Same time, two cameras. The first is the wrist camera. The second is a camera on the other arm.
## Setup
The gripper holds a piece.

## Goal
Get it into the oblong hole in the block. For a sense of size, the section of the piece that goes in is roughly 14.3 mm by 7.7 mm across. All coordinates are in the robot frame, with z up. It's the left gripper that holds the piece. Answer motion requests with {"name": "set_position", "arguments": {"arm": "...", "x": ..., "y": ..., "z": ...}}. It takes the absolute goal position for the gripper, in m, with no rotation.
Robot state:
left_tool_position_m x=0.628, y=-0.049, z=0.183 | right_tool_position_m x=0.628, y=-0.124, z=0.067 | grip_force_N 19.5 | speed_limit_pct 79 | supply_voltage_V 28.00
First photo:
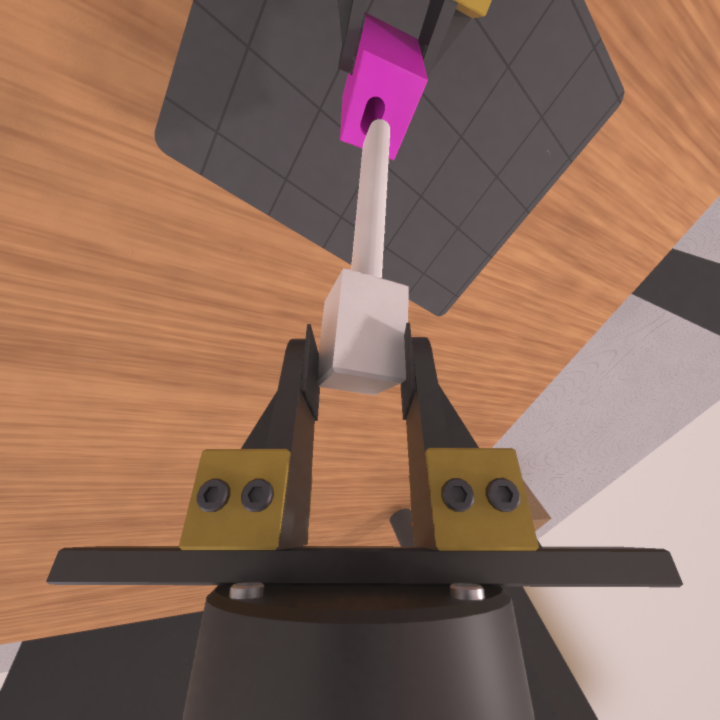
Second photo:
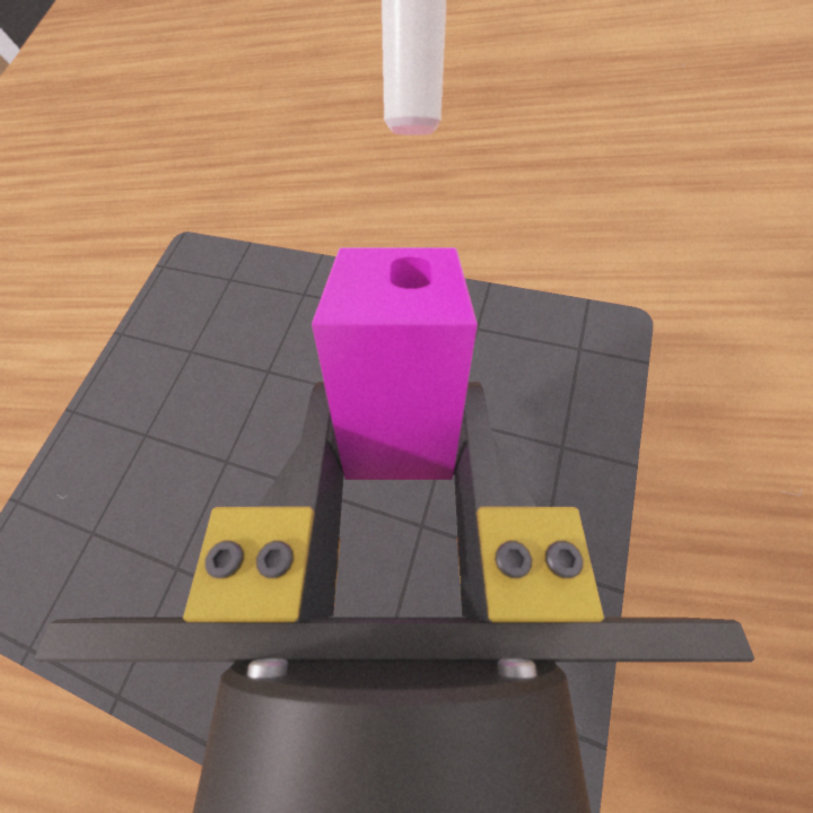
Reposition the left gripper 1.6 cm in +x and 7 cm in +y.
{"name": "set_position", "arguments": {"arm": "left", "x": 0.644, "y": 0.021, "z": 0.183}}
